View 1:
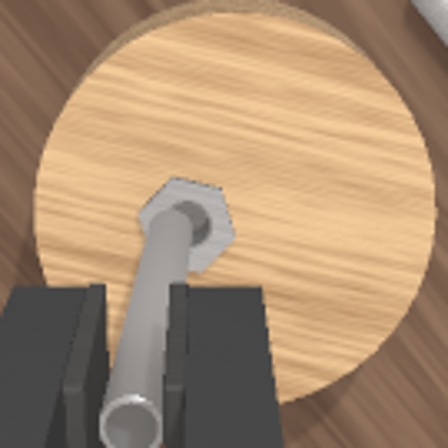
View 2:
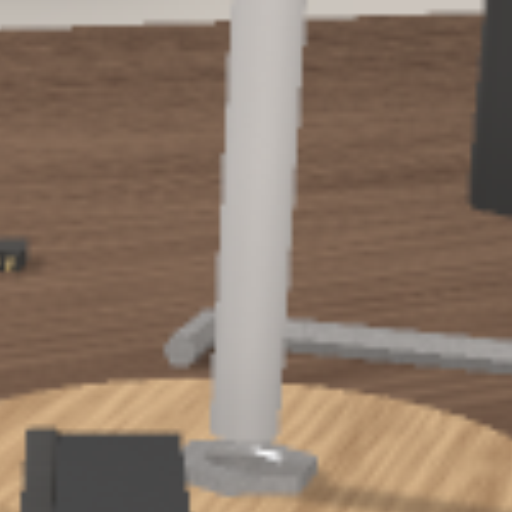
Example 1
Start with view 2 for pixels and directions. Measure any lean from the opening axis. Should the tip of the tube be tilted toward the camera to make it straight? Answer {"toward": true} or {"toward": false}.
{"toward": true}
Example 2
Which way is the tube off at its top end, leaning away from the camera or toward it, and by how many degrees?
Toward the camera, 2°
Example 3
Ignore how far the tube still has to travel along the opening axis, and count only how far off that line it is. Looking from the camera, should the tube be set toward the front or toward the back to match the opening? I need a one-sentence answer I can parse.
It should be set toward the back.
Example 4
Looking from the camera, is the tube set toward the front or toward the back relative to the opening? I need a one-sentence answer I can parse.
It is set toward the front.
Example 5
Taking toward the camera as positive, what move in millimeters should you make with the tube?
-2.8 mm
